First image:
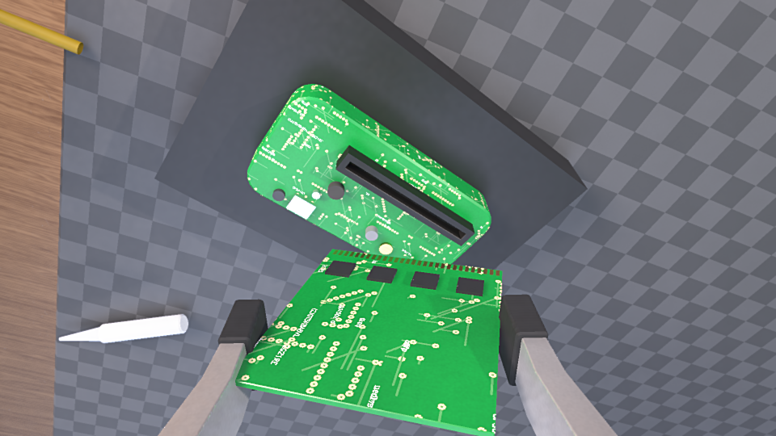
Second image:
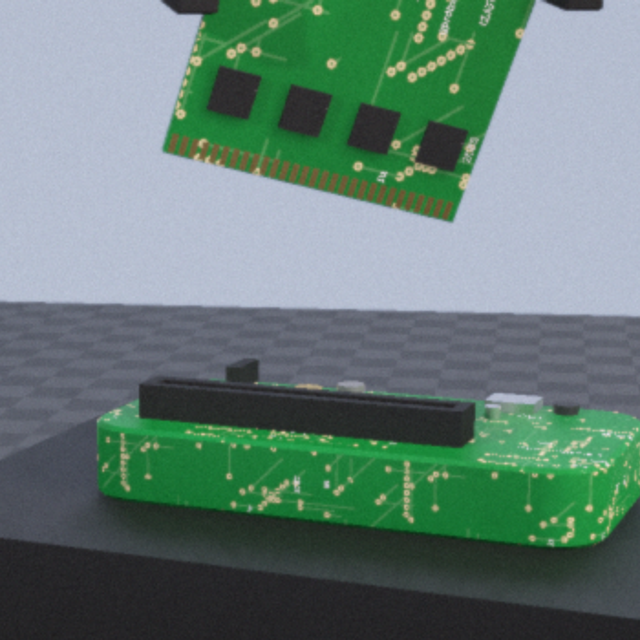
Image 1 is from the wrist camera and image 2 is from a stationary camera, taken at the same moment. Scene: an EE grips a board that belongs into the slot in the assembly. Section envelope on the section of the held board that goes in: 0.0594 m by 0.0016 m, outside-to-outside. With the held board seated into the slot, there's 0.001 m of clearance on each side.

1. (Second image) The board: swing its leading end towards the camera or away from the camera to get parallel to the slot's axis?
towards
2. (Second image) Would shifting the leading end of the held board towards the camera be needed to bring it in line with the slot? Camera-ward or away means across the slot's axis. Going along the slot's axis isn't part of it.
no
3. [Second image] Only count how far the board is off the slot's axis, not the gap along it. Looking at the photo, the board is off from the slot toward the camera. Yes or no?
Yes
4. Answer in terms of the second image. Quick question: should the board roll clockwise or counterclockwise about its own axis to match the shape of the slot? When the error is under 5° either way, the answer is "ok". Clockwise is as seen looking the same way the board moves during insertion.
clockwise
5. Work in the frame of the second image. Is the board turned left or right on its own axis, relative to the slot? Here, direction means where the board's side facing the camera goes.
right
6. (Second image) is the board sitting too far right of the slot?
yes
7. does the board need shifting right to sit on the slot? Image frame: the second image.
no
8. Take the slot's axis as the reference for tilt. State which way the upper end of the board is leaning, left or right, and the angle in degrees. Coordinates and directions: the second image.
Right, 18 degrees
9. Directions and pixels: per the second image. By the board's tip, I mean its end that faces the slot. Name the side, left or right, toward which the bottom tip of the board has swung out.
left
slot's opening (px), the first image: [408, 203]
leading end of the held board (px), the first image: [413, 261]
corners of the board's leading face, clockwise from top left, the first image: [335, 249], [499, 270], [498, 274], [335, 253]
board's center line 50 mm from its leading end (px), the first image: [376, 350]
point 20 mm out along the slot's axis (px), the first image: [411, 232]
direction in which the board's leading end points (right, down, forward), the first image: [0.25, -0.37, 0.89]
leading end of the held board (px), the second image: [310, 187]
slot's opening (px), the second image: [302, 392]
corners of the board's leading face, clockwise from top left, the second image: [165, 151], [445, 219], [448, 222], [167, 153]
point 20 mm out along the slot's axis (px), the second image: [303, 291]
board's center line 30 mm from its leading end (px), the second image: [362, 34]
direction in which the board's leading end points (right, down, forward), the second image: [-0.29, 0.88, 0.38]
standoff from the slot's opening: 4.02 cm
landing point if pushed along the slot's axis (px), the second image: [309, 395]
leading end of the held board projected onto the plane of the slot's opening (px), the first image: [407, 197]
